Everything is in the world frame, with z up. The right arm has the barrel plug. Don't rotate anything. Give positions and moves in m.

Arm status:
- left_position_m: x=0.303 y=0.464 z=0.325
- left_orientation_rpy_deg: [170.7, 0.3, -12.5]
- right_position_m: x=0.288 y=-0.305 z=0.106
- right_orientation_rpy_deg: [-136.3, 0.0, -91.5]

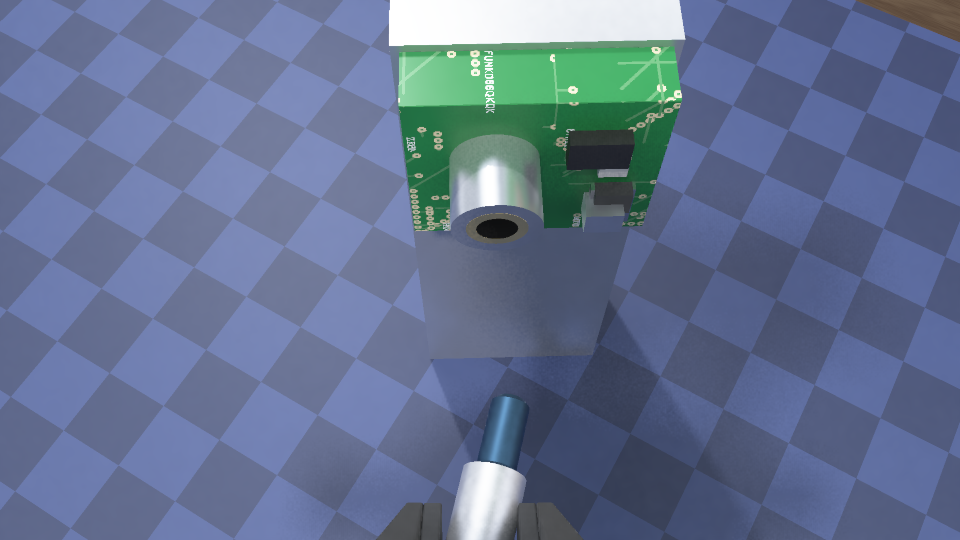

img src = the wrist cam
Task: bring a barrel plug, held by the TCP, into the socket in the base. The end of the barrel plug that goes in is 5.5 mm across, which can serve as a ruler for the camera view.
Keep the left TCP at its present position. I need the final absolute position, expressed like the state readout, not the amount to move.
x=0.303 y=0.464 z=0.325
